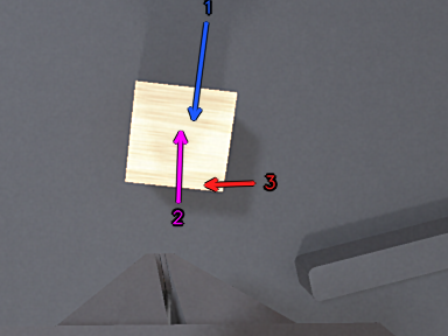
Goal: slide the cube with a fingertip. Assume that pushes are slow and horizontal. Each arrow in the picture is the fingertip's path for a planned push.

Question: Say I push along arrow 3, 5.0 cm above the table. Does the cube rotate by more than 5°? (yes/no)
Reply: yes
